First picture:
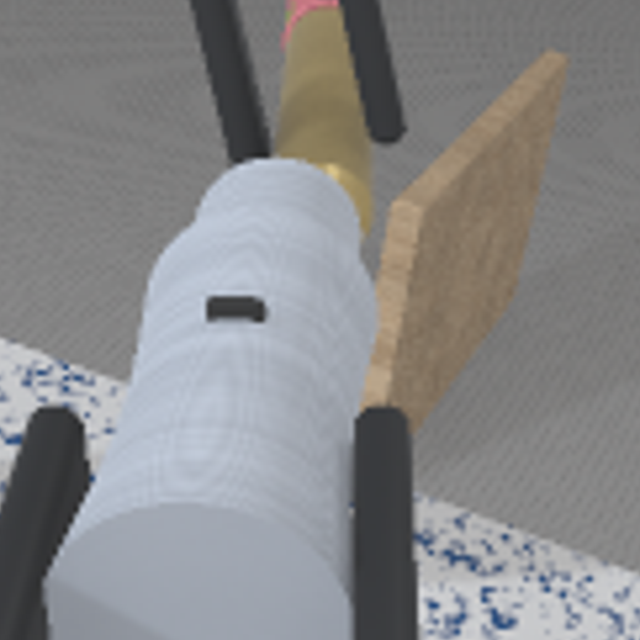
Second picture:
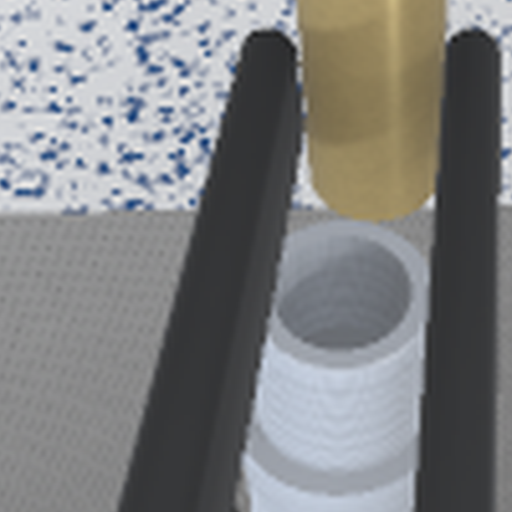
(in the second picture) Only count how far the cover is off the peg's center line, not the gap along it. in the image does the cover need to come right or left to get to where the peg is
right
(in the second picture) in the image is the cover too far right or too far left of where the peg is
too far left
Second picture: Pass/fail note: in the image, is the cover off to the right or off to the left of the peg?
Off to the left
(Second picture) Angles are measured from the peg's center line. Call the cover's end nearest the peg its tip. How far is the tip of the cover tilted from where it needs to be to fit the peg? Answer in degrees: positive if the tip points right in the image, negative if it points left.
+2.1°
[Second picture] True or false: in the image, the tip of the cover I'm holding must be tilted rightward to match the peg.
False
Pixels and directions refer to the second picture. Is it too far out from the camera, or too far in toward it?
Too far in toward the camera, 4.4 mm.
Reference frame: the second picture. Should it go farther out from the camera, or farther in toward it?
Farther out from the camera, 4.4 mm.
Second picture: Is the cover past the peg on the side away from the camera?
No
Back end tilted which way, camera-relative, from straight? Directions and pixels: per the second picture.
Toward the camera.
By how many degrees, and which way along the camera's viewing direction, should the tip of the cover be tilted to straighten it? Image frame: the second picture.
2.2° toward the camera
